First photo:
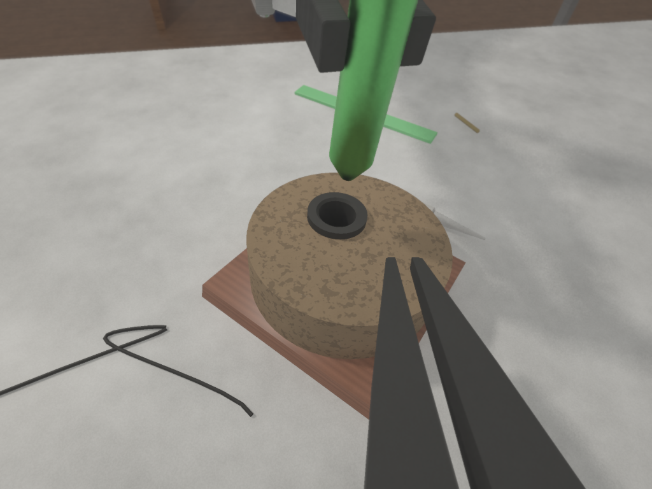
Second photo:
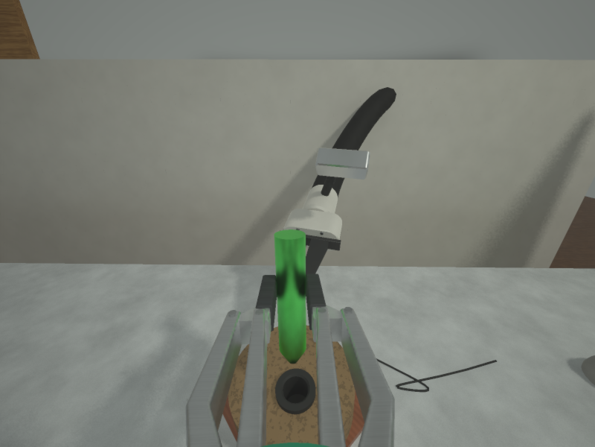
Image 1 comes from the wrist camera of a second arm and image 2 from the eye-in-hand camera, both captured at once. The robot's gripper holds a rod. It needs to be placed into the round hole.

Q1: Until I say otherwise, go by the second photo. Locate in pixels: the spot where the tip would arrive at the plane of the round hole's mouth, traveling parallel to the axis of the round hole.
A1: [295, 382]
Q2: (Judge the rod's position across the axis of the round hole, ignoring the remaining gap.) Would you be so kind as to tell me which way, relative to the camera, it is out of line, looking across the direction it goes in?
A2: Away from the camera
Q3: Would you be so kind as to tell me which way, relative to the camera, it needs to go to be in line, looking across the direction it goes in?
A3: Toward the camera
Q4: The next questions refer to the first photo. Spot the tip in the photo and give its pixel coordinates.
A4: [347, 175]
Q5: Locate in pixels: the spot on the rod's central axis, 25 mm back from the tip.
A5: [355, 137]
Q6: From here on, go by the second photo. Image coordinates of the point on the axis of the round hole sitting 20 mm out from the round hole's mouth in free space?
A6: [293, 373]
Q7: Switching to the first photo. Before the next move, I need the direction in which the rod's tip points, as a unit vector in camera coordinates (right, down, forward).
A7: [-0.09, 0.54, 0.84]
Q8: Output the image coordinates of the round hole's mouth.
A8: [337, 211]
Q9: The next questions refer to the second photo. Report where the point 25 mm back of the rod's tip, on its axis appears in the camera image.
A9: [292, 335]
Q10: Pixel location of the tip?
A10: [292, 359]
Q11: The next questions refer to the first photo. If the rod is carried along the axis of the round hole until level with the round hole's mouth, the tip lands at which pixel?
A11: [340, 217]
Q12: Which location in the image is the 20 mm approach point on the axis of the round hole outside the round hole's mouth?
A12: [341, 185]
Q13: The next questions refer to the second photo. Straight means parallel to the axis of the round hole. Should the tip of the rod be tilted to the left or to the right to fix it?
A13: The tip should be tilted to the right.
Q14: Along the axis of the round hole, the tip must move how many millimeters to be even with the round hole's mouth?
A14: 31 mm
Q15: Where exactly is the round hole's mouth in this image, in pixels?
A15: [295, 388]
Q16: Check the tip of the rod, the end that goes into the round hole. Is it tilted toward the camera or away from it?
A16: Toward the camera
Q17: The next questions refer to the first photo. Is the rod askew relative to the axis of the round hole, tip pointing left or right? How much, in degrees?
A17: Left, 1.4°
